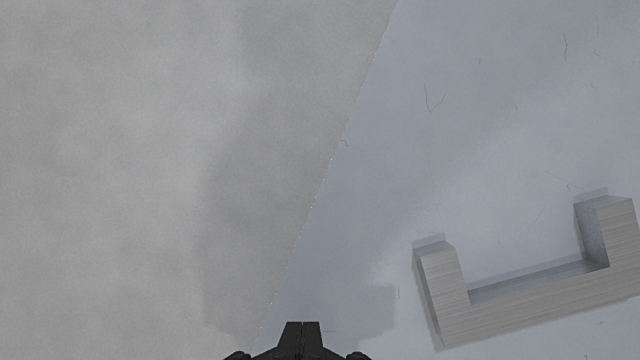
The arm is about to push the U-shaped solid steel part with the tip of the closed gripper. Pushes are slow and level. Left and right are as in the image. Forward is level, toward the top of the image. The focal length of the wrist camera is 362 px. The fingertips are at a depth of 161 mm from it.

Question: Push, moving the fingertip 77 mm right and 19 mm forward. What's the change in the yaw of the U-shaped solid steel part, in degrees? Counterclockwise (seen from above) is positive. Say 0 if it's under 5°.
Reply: 0
